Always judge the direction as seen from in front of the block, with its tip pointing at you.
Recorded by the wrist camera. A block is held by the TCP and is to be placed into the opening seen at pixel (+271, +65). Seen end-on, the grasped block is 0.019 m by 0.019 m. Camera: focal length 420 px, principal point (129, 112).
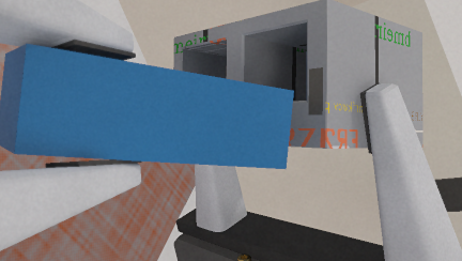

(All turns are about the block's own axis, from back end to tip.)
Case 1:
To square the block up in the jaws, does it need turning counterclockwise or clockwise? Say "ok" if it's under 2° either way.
clockwise
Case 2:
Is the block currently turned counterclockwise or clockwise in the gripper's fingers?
counterclockwise
